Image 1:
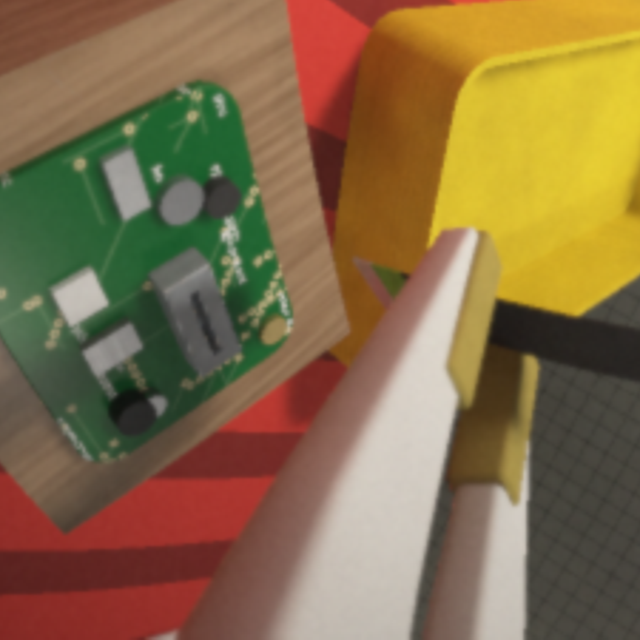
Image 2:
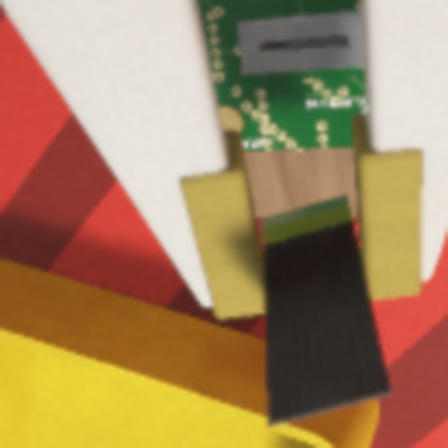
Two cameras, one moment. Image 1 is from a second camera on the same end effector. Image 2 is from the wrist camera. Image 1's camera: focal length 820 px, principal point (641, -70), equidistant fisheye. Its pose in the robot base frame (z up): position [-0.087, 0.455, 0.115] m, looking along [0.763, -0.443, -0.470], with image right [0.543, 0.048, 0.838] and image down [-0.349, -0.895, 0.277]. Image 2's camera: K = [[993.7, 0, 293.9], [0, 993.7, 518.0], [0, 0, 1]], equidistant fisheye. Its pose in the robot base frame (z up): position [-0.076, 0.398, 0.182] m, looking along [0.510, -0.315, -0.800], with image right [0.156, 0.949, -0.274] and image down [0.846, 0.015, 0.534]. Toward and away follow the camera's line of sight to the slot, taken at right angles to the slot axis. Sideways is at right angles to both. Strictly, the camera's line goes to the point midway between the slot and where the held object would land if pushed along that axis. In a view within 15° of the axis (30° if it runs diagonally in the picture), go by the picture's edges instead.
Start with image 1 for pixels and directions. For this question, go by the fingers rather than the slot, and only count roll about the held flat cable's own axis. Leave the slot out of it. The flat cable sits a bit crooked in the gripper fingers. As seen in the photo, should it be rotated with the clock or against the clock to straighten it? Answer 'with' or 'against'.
with

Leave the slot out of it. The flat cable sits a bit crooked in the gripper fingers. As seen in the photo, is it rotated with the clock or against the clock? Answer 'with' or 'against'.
against

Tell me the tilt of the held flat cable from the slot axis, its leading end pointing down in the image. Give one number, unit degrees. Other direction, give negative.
13

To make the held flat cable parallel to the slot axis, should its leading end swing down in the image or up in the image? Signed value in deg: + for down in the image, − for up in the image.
-13

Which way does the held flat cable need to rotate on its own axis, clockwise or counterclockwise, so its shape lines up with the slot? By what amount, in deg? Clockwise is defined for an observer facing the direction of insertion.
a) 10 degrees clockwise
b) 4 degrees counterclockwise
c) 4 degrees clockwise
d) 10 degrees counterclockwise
a

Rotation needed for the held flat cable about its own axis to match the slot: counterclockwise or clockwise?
Clockwise

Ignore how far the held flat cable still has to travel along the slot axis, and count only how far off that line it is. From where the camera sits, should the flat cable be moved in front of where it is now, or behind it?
in front

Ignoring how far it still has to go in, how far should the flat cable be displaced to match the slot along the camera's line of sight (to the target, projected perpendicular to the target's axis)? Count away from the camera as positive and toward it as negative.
-7.2 mm
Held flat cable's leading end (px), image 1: (372, 286)
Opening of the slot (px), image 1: (206, 324)
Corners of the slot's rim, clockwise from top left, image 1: (189, 297), (198, 291), (221, 349), (213, 354)
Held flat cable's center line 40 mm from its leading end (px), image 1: (594, 347)
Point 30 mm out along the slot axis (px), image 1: (333, 446)
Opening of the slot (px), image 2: (303, 44)
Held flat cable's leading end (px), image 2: (305, 207)
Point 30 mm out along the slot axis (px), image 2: (241, 68)
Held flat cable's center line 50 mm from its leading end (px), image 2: (325, 379)
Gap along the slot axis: 13.6 mm
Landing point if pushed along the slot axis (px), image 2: (327, 186)
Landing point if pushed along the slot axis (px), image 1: (317, 243)

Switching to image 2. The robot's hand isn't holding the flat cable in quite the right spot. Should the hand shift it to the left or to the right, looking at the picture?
It should shift it to the left.

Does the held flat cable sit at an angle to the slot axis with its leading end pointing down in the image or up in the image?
Up

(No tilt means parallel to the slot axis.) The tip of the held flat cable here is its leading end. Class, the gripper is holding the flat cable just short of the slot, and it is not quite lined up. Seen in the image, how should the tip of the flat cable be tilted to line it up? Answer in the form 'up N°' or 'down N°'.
down 6°

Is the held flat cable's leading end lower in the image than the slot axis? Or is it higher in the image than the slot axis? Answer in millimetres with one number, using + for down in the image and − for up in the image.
23.3

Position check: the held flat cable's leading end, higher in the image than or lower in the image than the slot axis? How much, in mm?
Lower, 23.3 mm
